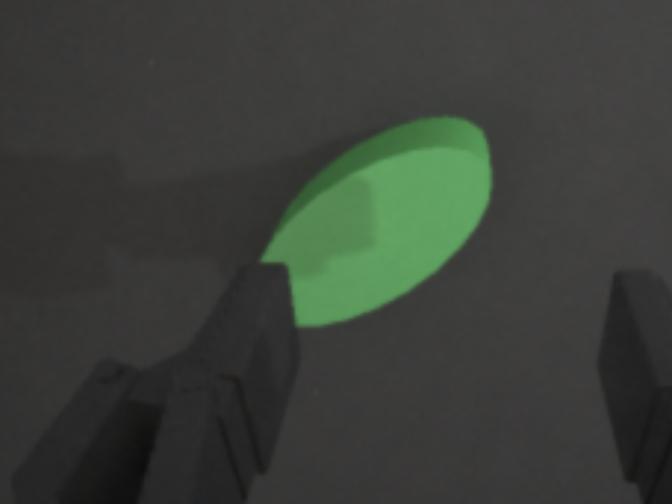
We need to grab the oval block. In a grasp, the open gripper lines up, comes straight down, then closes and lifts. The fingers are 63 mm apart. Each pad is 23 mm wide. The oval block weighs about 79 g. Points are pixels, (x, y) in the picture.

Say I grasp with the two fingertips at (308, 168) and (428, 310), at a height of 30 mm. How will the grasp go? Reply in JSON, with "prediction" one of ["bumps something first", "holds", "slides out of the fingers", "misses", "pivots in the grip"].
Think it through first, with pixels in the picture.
Way in: clear.
Between the pads: nothing. They close 4 mm short of it.
Answer: {"prediction": "misses"}
